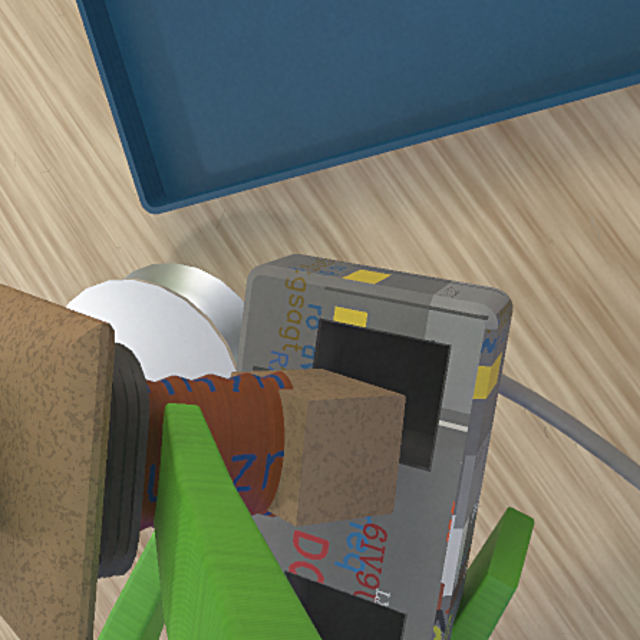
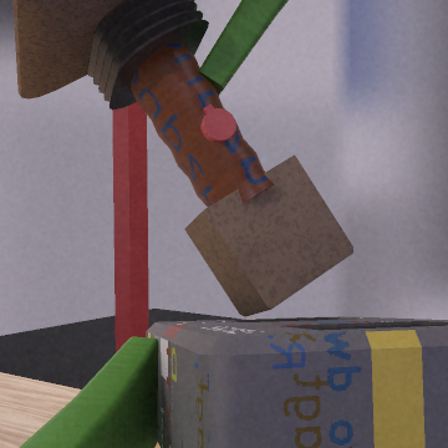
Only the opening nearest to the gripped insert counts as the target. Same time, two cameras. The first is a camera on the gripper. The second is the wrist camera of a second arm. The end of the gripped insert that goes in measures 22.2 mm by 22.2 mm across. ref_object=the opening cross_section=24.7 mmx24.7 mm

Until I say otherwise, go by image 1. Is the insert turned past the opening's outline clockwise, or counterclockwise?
counterclockwise
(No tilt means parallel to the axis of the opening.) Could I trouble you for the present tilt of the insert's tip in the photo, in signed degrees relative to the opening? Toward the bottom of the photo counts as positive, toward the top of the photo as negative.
+5°
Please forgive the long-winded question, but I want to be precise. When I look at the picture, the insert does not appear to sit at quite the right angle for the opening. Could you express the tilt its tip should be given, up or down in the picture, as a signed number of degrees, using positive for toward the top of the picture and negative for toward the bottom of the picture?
+5°
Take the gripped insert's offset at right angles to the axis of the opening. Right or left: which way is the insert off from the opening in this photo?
It's off to the left.
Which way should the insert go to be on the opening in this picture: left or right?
right
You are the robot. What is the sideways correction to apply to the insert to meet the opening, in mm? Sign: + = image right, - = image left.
+1 mm
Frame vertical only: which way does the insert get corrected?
Toward the top
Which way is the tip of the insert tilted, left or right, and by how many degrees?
Right, 31 degrees
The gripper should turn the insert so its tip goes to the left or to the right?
So the tip goes to the left.
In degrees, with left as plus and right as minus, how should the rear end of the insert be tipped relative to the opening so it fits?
-31°
